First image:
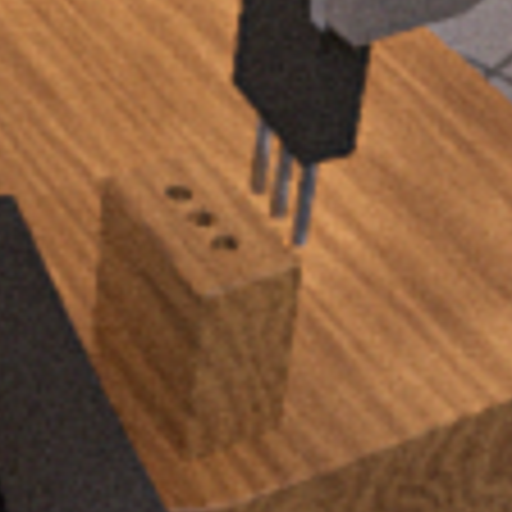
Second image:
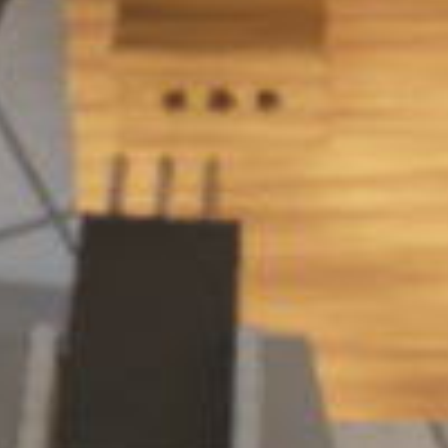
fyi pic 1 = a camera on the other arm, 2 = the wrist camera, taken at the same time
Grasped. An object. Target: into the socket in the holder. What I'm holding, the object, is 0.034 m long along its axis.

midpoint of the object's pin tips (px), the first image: (277, 214)
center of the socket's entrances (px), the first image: (201, 216)
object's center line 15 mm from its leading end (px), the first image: (300, 56)
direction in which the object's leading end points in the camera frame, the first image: [-0.04, 0.86, 0.51]
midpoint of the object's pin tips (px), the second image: (166, 161)
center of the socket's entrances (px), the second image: (221, 101)
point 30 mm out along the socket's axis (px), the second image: (208, 369)
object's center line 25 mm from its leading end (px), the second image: (149, 390)
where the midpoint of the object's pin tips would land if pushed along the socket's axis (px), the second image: (167, 147)
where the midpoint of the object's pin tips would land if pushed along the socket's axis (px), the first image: (275, 232)

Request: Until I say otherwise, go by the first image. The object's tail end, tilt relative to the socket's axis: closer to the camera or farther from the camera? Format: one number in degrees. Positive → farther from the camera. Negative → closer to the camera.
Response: 0.7

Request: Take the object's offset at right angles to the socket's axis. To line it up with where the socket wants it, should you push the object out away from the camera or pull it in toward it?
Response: Push out

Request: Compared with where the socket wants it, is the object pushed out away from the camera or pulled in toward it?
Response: Pulled in

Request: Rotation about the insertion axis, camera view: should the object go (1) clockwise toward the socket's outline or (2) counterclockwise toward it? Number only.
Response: 2

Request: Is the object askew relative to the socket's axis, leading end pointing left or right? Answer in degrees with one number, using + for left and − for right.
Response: 0.9

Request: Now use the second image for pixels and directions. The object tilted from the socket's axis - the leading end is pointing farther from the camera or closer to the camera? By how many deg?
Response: closer, 1.2°

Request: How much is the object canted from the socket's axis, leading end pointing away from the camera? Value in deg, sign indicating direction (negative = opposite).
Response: -1.2

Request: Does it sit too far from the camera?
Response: Yes.

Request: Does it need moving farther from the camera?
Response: No.
